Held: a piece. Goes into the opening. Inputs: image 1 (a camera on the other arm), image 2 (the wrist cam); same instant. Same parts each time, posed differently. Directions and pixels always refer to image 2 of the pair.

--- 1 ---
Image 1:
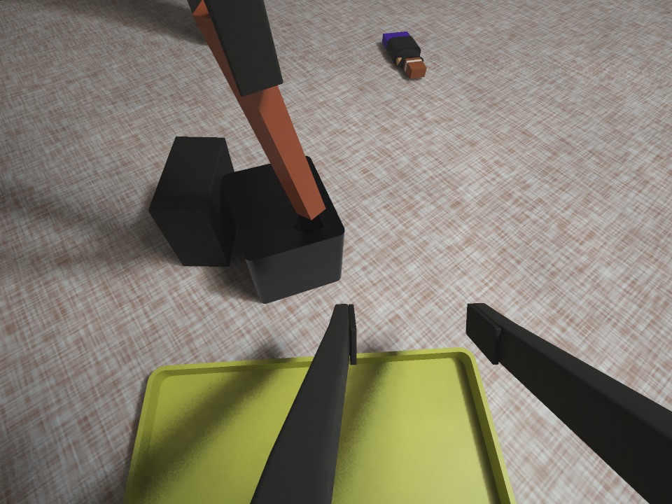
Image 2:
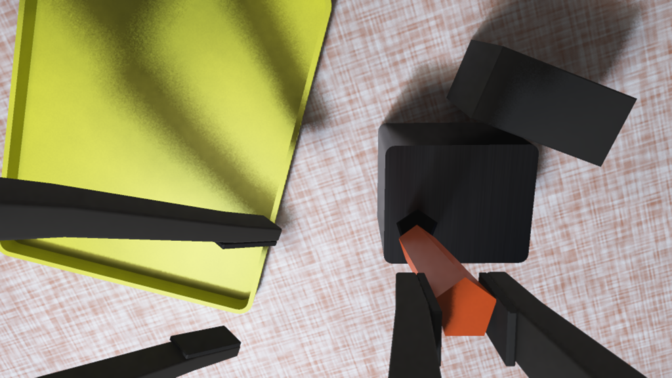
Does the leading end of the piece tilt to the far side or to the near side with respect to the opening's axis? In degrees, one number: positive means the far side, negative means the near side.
+13
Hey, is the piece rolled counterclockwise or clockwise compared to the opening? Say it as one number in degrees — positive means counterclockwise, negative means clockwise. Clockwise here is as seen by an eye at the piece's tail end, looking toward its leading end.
0
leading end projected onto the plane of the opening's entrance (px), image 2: [413, 231]

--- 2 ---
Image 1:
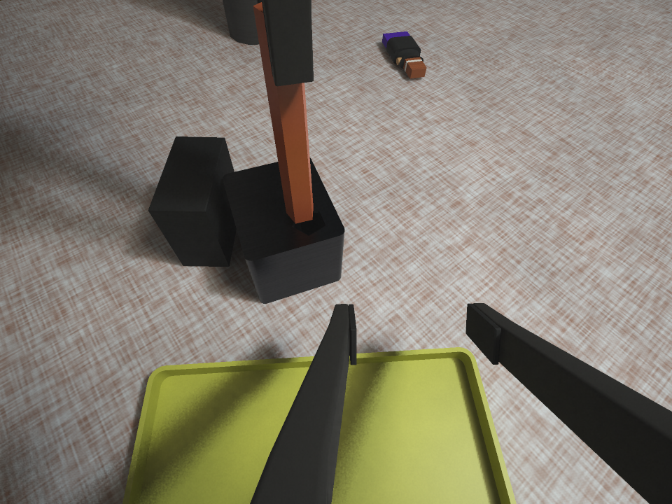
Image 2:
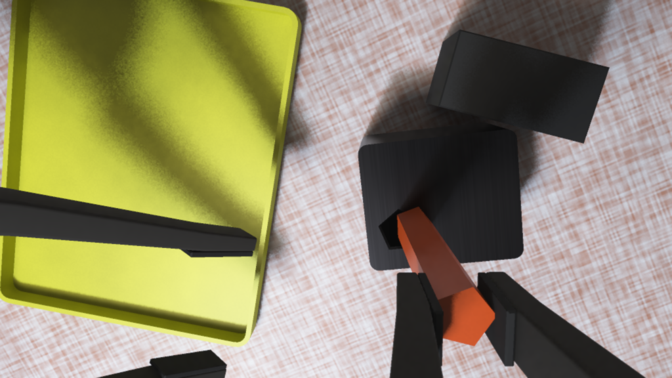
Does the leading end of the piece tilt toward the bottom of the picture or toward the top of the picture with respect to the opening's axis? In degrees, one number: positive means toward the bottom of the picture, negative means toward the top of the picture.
+1
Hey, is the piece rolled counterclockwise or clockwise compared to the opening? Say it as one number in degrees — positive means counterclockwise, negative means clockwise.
-21
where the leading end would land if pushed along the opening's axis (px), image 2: [413, 223]

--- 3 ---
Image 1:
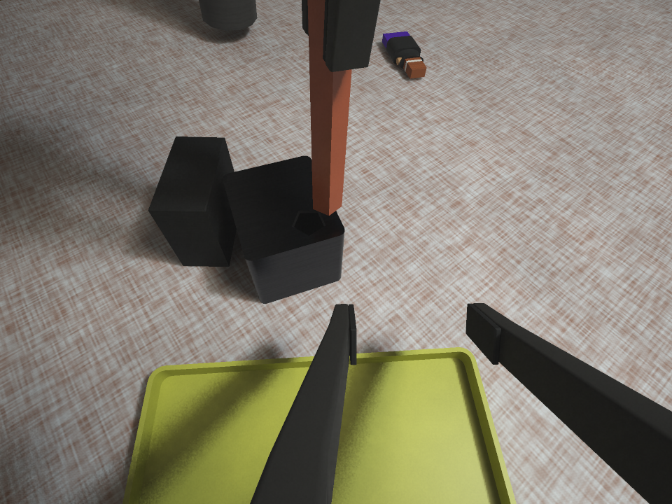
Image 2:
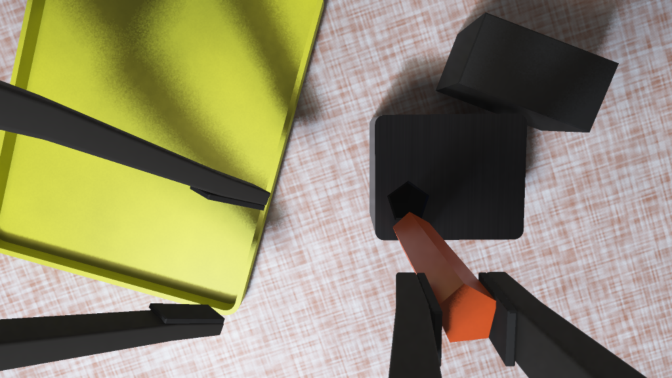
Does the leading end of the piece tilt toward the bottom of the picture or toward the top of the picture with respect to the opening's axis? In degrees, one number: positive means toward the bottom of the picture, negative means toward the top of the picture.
-1
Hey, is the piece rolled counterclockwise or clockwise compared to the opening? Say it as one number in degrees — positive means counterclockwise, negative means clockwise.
+6
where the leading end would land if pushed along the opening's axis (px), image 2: [408, 226]
